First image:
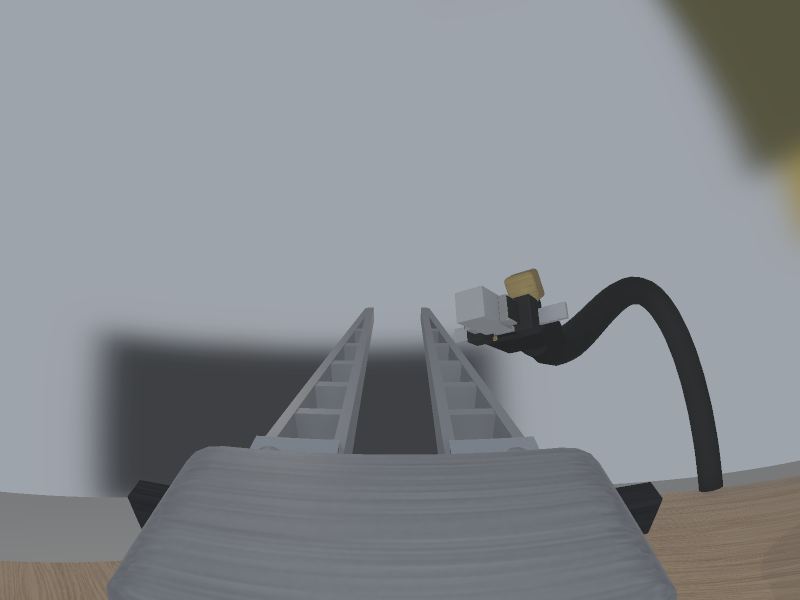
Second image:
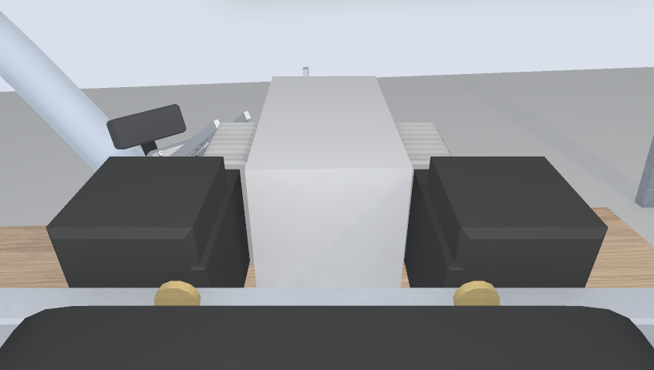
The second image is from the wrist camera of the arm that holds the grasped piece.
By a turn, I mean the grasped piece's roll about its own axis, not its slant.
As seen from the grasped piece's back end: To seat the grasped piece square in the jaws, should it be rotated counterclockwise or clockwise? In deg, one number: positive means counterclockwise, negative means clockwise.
0

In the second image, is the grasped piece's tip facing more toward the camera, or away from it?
Away
